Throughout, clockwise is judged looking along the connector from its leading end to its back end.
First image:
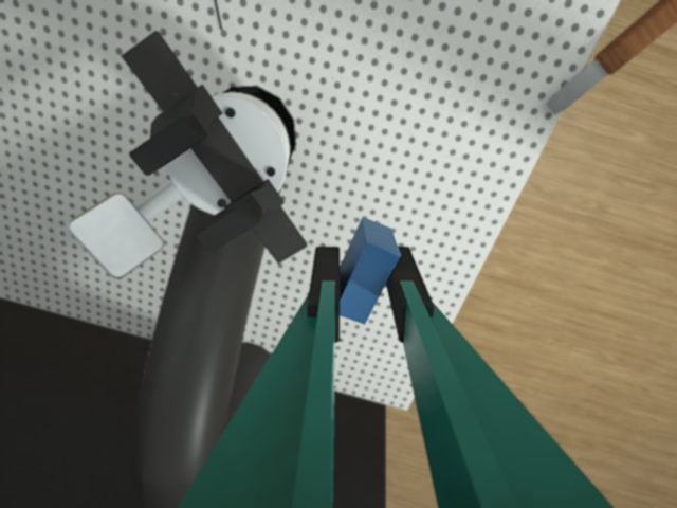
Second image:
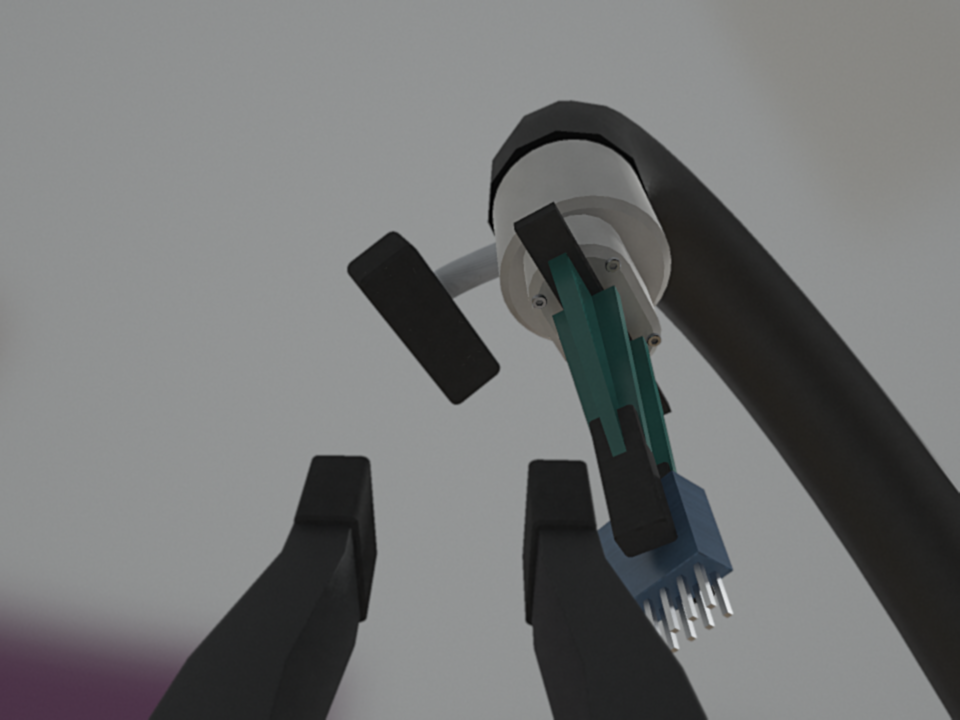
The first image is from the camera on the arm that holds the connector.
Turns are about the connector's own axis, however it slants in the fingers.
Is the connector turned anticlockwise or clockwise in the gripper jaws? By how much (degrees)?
22.4 degrees anticlockwise
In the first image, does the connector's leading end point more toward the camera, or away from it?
away
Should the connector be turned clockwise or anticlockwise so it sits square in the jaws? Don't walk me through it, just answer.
clockwise
